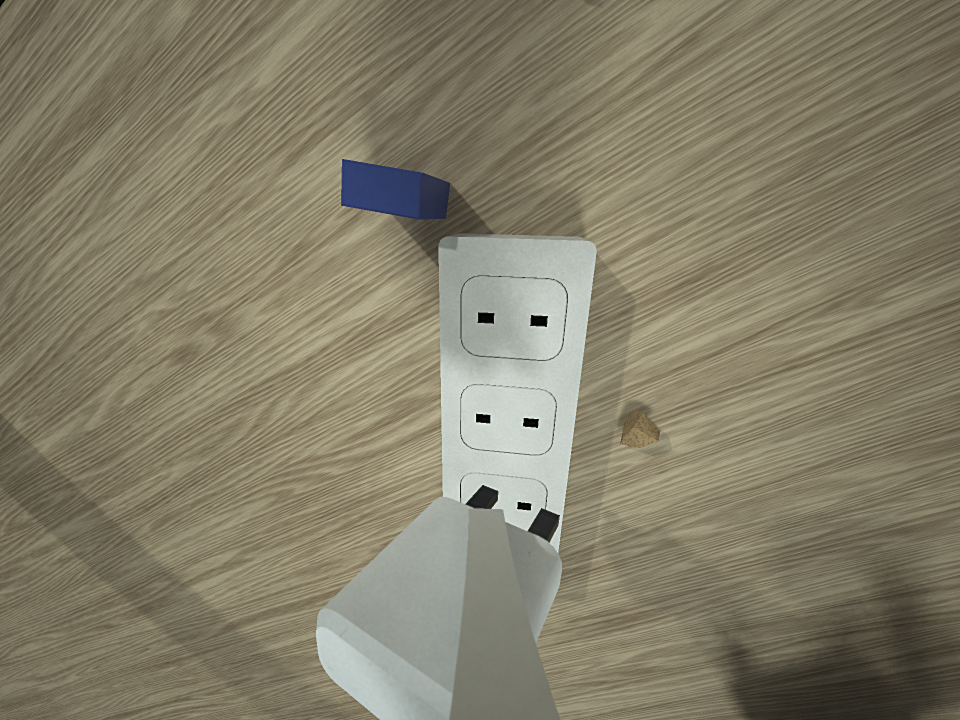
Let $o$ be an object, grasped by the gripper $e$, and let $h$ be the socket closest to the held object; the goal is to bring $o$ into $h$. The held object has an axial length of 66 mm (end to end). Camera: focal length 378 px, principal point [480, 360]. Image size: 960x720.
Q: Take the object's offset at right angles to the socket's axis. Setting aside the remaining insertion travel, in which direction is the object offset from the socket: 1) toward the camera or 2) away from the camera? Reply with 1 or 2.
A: 2
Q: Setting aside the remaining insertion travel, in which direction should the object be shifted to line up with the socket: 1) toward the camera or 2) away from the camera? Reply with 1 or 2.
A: 1
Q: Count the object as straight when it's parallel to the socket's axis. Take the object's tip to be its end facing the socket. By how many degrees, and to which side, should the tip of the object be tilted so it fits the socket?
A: 21° to the left
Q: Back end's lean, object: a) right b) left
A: b
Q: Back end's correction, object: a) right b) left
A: a
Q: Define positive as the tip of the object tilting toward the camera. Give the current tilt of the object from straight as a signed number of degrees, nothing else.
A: -2
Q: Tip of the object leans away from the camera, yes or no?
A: Yes
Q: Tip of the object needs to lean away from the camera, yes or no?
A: No
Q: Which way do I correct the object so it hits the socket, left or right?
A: left
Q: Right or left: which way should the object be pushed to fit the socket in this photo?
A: It should be pushed to the left.
